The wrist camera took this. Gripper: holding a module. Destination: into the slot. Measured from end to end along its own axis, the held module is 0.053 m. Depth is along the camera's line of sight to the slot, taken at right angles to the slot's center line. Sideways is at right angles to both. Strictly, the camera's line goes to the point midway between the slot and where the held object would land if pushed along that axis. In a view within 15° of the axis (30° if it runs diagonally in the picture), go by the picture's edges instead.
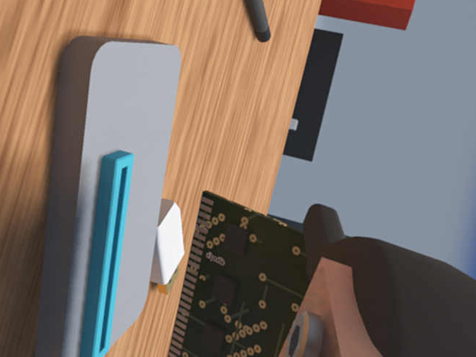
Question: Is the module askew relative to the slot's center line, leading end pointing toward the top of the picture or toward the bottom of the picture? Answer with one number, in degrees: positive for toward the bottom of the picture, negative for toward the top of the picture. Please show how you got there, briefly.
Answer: Leading end at [183, 287]
30 mm back along its center line: [279, 340]
If it were straight, that would be at [290, 321]
The difference has a component of 20.9 px toward the bottom of the picture
At about 4.31 px/mm, that's 20.9 / 4.31 = 4.8 mm
Its tail end leans asin(4.8 / 30) = 9° that way, so its leading end points toward the top of the picture
Answer: -9

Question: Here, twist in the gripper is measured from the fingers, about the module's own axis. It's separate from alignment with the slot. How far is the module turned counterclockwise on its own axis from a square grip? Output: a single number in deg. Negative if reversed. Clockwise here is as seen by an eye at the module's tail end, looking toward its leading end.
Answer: 0

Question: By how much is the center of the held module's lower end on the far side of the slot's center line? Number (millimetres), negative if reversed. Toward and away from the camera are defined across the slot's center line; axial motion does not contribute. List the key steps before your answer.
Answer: Leading end at [183, 287], slot at [113, 263]
Gap along the axis ≈ 21.7 mm
Pushed straight in, it lands at [112, 264]
Its miss has a component of 0.4 px to the near side
Scale that way ≈ 1.53 px/mm
Offset = 0.4 / 1.53 = 0.3 mm
Answer: -0.3

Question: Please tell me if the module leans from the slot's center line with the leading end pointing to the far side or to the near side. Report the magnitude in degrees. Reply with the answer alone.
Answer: Far side, 12 degrees

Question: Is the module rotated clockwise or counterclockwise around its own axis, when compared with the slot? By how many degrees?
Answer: Clockwise, 3 degrees

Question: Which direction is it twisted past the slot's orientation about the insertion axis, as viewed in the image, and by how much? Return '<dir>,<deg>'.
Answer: clockwise,3
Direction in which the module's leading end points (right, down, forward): [-0.85, -0.28, 0.44]
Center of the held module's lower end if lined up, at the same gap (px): [183, 286]
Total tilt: 15 degrees
